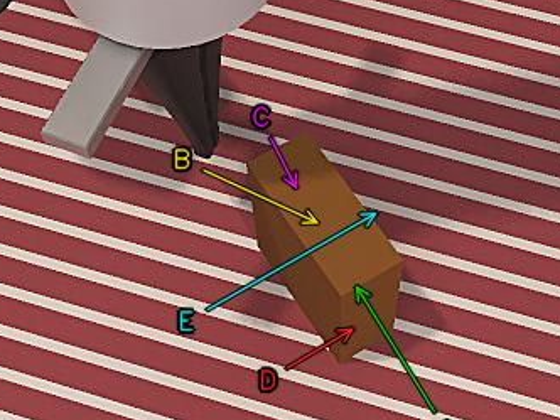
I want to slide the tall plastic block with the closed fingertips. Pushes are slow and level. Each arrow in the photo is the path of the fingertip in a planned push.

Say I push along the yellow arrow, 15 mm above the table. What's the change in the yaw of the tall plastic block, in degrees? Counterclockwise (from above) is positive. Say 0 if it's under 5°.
-6
